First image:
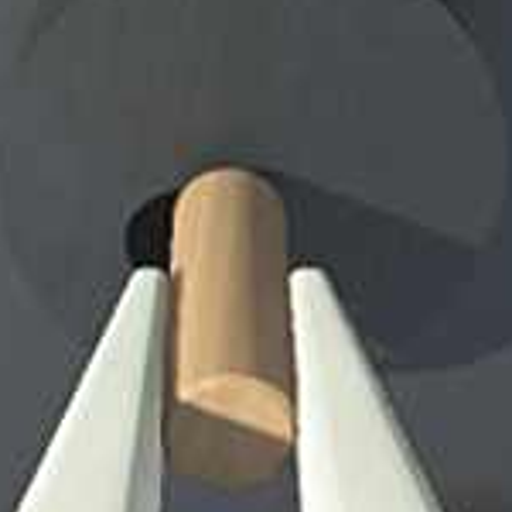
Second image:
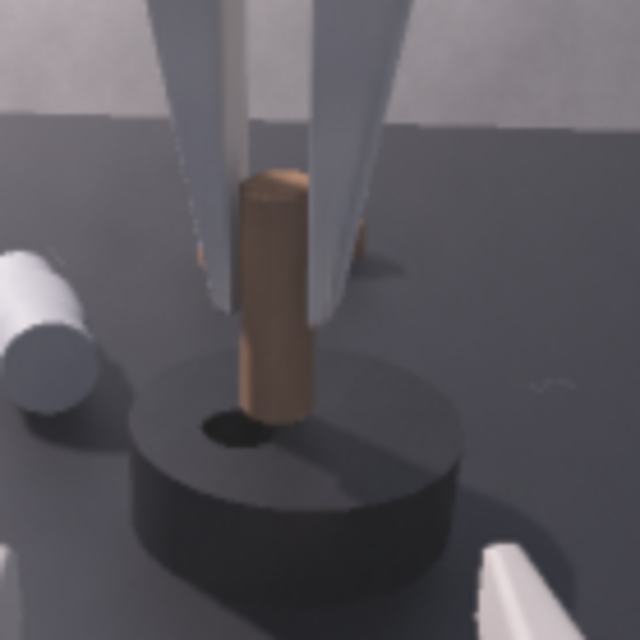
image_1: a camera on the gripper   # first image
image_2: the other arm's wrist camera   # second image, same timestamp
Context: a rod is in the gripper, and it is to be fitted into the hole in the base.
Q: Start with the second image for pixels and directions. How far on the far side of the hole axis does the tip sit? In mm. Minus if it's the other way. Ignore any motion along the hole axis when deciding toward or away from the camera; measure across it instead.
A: 3
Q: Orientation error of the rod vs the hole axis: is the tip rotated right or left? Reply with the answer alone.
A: right
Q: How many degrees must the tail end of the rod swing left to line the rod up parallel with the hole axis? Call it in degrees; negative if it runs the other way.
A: -3
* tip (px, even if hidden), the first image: (229, 216)
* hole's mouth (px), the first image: (181, 241)
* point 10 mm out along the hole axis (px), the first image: (183, 283)
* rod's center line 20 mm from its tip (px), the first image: (229, 306)
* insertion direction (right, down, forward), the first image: [-0.05, -0.53, 0.85]
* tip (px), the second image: (278, 409)
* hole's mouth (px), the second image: (239, 428)
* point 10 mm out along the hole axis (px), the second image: (241, 380)
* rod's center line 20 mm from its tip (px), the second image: (278, 308)
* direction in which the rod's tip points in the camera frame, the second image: [0.01, 0.81, 0.59]
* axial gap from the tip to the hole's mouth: 3 mm
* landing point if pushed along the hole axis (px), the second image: (278, 422)
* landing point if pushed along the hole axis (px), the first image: (228, 205)
